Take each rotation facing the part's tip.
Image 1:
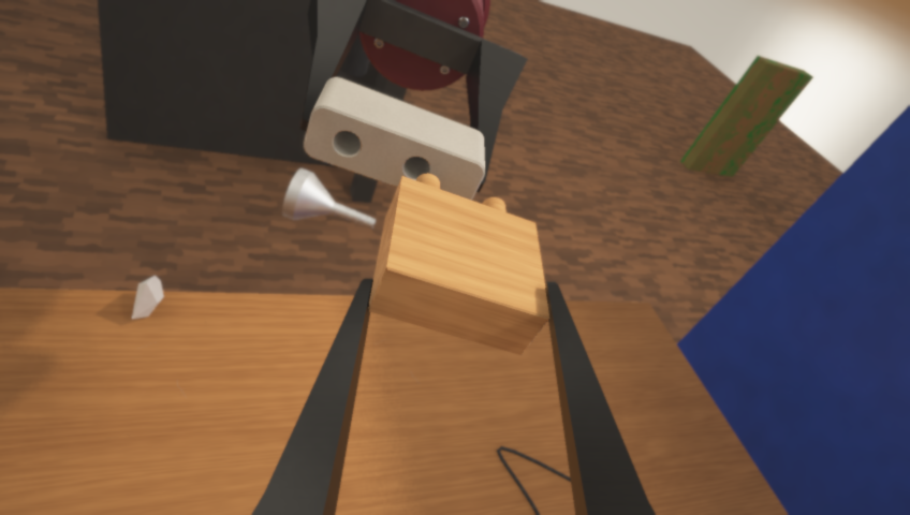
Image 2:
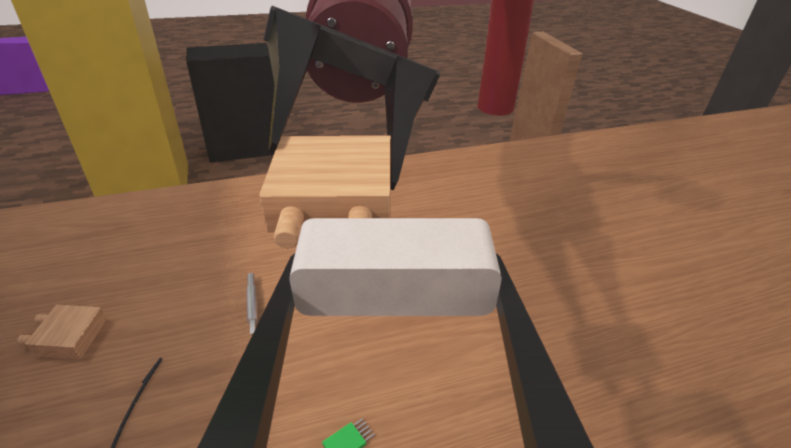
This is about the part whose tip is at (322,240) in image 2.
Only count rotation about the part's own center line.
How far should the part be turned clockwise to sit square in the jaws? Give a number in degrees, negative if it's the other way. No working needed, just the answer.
22
